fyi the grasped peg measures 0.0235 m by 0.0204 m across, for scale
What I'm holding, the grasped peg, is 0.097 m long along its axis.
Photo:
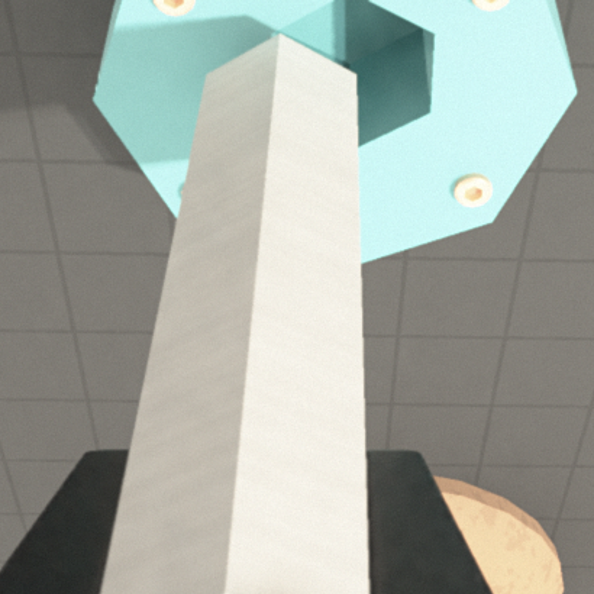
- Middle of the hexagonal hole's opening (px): (351, 75)
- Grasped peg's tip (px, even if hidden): (282, 109)
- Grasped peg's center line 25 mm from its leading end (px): (275, 203)
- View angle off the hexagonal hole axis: 35°
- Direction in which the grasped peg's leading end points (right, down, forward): [0.00, -0.62, 0.78]
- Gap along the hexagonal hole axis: 8.3 mm
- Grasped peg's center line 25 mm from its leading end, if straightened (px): (278, 230)
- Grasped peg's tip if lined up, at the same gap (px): (352, 110)
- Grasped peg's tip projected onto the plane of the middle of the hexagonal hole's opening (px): (284, 75)

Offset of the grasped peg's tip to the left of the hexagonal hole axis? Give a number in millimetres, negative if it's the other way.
9.7

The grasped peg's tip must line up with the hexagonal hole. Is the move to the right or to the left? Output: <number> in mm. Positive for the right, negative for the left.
9.7

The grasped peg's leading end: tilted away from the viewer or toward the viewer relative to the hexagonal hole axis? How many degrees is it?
10° away

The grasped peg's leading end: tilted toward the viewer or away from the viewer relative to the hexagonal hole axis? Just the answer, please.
Away

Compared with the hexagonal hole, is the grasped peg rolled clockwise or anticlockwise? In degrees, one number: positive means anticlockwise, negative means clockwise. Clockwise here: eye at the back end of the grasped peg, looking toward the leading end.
-1

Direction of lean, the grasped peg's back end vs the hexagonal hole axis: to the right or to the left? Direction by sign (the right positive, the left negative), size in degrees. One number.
-1

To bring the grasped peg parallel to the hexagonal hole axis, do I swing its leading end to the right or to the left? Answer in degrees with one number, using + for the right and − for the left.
-1
